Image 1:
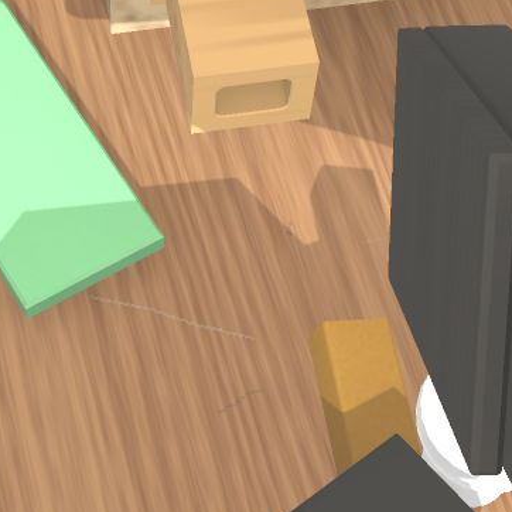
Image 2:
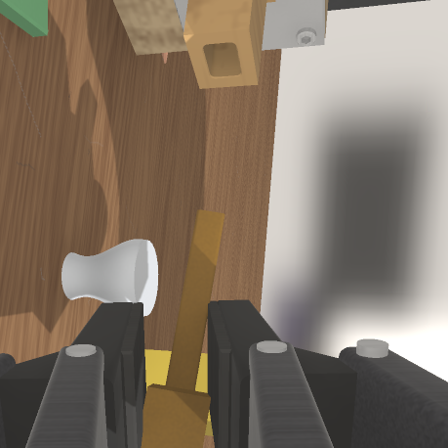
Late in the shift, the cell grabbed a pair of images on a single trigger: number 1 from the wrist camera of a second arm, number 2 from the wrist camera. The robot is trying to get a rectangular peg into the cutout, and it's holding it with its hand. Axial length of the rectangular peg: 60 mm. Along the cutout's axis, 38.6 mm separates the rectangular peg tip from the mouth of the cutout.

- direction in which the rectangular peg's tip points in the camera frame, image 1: [-0.14, -0.88, 0.46]
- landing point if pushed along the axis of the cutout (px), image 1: [291, 93]
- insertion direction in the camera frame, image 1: [-0.13, -0.85, 0.51]
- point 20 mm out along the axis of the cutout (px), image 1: [279, 215]
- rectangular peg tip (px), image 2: [209, 220]
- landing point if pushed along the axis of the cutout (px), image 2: [226, 77]
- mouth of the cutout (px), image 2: [222, 61]
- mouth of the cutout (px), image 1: [253, 98]
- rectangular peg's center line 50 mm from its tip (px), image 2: [172, 431]
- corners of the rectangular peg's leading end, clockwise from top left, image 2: [197, 209], [225, 213], [221, 230], [195, 226]
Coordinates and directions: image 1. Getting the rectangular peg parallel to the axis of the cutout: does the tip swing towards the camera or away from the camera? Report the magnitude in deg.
away, 3 degrees
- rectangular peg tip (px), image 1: [348, 329]
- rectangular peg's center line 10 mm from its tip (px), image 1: [364, 399]
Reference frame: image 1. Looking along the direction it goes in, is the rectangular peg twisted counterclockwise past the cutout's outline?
No.
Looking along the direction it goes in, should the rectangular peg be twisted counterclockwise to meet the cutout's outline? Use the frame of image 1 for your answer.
Yes.
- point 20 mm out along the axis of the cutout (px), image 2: [213, 135]
